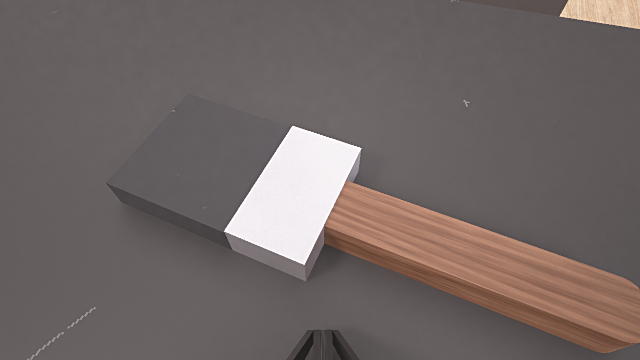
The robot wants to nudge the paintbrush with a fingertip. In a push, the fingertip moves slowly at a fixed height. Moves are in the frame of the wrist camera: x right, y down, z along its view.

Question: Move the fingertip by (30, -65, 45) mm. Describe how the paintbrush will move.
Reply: It slides, and turns counterclockwise by about 40° (seen from above).
